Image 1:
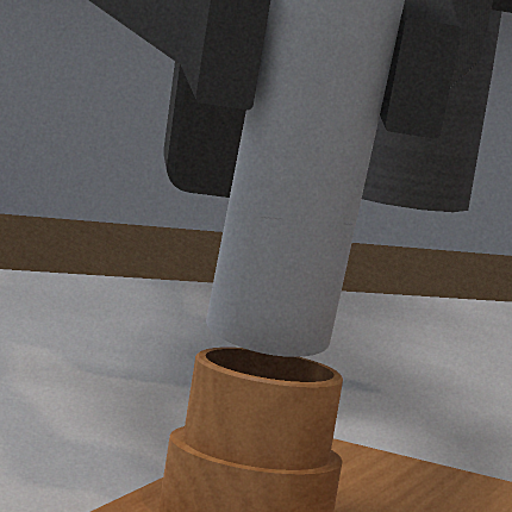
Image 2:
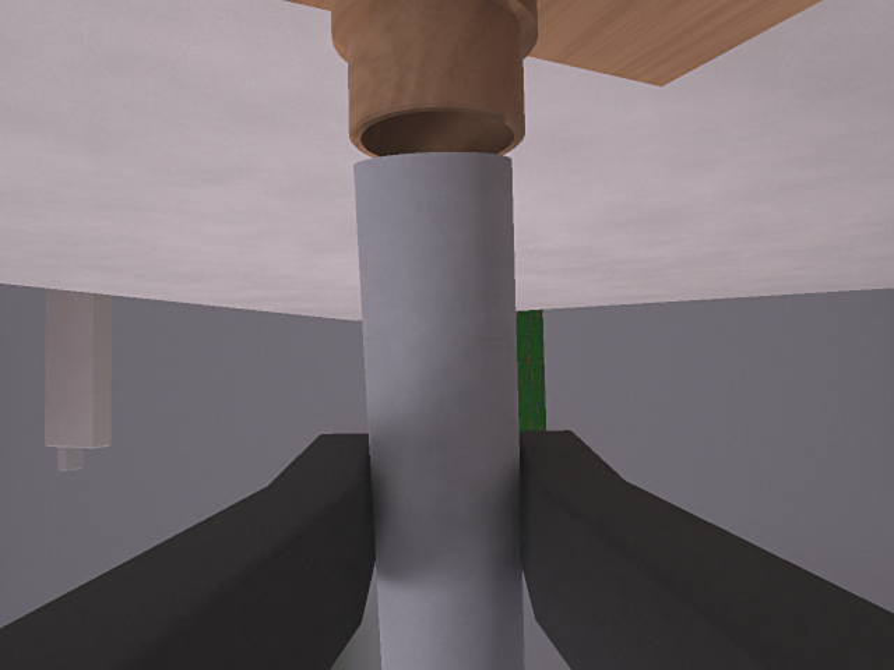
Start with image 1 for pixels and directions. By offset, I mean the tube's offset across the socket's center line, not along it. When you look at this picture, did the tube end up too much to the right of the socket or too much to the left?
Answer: left
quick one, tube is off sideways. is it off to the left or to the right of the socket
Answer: to the left
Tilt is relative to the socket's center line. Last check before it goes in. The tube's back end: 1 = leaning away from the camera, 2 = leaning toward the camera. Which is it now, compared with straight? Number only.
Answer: 2
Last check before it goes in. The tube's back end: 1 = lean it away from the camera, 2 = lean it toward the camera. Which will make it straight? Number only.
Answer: 1
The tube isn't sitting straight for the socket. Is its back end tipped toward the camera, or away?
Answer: Toward
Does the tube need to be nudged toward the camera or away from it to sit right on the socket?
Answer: Toward it
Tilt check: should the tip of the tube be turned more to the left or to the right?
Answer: right
